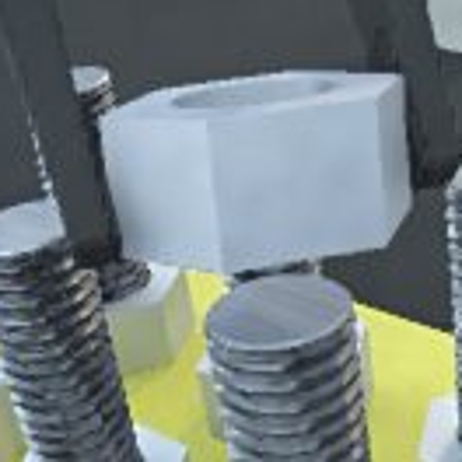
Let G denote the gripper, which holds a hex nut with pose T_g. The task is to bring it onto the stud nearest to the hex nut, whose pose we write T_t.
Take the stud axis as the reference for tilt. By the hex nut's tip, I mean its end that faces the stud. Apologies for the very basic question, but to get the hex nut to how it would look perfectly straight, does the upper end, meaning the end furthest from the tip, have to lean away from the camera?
No

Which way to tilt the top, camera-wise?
Toward the camera.

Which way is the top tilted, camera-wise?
Away from the camera.

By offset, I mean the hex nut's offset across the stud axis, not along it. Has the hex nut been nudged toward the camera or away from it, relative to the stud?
Toward it

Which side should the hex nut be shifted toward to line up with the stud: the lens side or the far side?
the far side

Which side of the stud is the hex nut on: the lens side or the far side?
the lens side

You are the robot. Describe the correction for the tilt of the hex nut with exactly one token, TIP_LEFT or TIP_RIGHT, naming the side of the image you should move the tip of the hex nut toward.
TIP_RIGHT

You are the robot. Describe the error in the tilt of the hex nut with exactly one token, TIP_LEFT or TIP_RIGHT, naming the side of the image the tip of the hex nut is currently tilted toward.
TIP_LEFT

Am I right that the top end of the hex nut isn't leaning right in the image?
No
